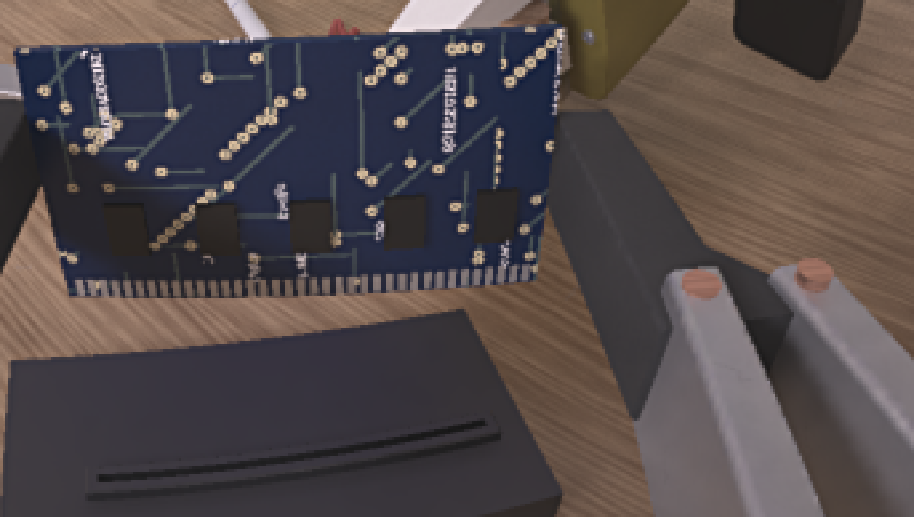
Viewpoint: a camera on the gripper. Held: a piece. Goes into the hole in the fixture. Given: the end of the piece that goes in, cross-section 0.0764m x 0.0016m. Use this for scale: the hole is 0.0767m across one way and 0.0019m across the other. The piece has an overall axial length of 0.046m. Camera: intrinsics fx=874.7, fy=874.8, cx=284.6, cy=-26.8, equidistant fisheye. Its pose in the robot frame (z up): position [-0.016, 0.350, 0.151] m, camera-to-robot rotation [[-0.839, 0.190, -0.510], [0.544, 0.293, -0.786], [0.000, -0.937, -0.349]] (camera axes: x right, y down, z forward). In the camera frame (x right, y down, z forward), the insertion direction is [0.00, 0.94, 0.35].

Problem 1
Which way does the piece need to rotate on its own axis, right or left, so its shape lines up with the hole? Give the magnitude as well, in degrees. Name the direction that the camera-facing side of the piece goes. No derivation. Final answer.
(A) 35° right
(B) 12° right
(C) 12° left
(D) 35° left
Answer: B
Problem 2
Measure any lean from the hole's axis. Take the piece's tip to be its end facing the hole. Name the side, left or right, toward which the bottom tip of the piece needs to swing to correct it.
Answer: left
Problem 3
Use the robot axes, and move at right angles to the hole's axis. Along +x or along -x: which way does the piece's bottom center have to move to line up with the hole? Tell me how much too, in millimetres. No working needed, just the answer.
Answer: +x, 0.1 mm
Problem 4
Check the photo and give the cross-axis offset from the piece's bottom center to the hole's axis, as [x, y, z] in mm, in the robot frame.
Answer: [0.1, -0.1, 0.0]
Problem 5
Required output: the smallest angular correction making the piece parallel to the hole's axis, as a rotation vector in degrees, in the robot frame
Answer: [-1, -3, 0]
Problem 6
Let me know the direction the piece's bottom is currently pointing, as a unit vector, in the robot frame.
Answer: [-0.05, 0.02, -1.00]
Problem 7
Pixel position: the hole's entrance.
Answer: (297, 457)
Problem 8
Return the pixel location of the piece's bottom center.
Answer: (300, 293)
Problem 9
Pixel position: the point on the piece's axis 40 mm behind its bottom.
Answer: (287, 76)
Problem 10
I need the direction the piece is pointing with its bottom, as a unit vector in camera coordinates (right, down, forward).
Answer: [0.06, 0.93, 0.36]
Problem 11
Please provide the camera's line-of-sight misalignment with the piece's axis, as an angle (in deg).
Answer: 48°
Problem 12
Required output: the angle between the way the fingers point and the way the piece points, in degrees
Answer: 89°
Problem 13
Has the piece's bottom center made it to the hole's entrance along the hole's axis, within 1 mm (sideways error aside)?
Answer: no
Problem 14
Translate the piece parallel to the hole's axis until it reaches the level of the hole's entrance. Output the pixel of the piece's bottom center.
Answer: (298, 457)
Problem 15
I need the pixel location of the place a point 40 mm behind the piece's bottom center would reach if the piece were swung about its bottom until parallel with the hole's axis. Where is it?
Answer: (303, 74)
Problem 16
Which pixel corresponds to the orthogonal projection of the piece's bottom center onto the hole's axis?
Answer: (300, 293)
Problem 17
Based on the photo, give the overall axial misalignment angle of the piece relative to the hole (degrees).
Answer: 3°
